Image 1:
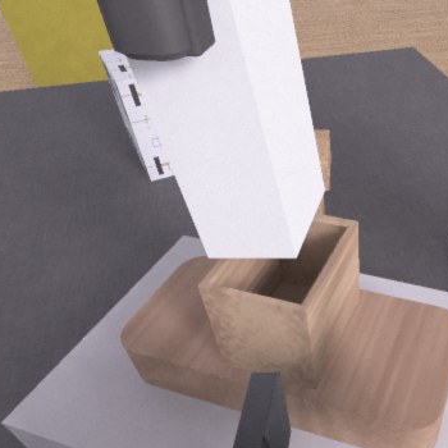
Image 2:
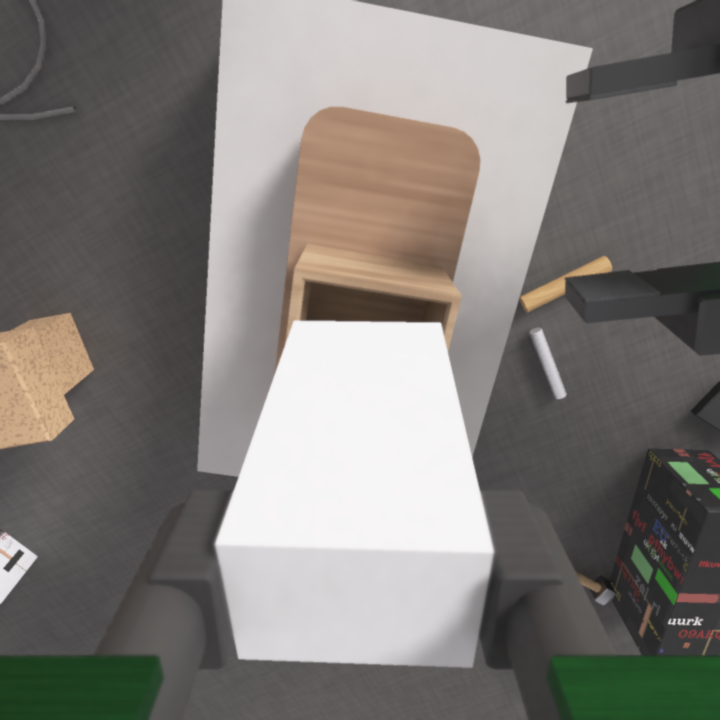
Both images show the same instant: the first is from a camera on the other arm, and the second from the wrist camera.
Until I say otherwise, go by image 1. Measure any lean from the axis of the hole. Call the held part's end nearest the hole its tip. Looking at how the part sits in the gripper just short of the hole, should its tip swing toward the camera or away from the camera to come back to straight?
Its tip should swing 5° away from the camera.
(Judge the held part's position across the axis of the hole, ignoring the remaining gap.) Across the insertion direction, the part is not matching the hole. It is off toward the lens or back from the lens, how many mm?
Back from the lens, 1.6 mm.
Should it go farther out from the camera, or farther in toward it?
Farther in toward the camera, 1.6 mm.
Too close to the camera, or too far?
Too far.
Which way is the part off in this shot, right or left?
It's off to the left.
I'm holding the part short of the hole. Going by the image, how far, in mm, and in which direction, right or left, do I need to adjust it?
2.7 mm, right
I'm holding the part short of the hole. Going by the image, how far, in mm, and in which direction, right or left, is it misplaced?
2.7 mm, left
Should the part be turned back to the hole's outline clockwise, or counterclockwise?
clockwise
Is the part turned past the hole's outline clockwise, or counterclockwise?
counterclockwise
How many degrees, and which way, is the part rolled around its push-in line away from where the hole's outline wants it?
9° counterclockwise.
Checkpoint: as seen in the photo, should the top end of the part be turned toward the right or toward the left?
right
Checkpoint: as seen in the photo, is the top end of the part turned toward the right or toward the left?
left
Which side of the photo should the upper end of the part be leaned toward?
The right.
